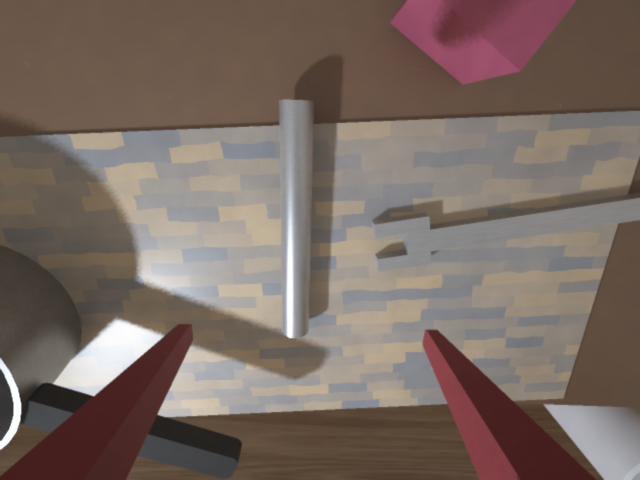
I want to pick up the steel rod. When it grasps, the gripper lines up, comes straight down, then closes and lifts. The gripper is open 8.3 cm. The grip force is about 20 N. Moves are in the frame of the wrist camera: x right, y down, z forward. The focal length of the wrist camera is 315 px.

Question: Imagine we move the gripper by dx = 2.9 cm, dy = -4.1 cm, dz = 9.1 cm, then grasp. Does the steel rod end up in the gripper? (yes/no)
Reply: no

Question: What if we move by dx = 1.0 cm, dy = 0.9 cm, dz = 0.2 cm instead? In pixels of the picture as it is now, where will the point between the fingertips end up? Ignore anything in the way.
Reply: (335, 356)

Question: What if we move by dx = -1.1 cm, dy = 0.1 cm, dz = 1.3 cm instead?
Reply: (282, 326)
